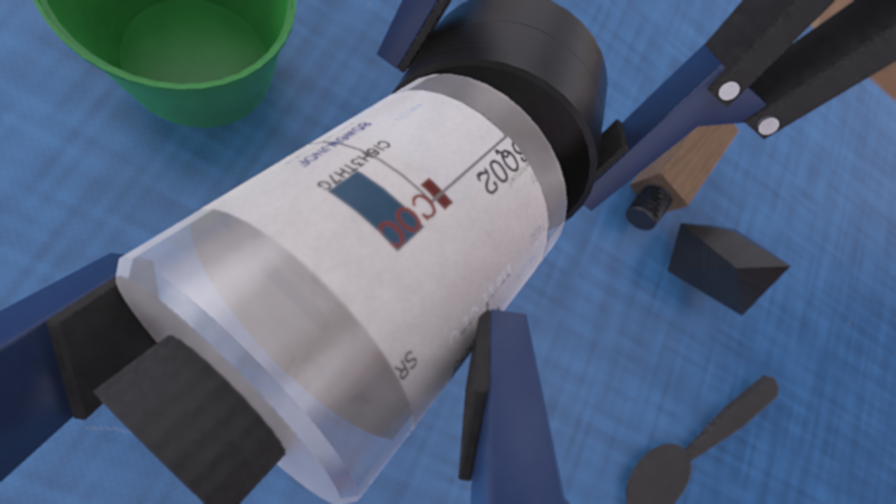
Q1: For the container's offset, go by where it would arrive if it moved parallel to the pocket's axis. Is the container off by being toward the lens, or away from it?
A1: Toward the lens, 4 mm.
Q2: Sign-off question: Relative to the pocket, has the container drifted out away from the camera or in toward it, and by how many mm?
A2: In toward the camera, 4 mm
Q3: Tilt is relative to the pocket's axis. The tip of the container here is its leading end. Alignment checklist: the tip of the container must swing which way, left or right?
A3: left
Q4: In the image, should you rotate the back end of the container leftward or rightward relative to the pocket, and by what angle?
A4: Rightward, 19°
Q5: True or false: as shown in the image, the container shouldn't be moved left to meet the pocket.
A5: True
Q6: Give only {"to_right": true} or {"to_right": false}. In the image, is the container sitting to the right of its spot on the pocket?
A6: {"to_right": false}
